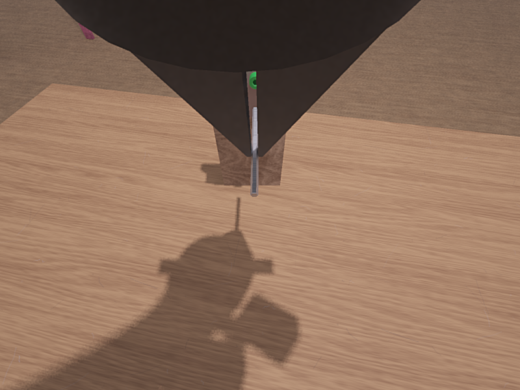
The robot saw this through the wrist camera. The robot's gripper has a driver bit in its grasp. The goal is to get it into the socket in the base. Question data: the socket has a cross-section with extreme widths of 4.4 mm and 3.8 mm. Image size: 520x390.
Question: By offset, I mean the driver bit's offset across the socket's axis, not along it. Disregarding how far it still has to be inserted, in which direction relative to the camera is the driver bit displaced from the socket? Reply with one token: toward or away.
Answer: away
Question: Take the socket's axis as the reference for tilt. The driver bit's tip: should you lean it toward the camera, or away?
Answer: toward
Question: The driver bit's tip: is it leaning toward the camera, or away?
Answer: away
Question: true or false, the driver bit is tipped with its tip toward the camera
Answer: false
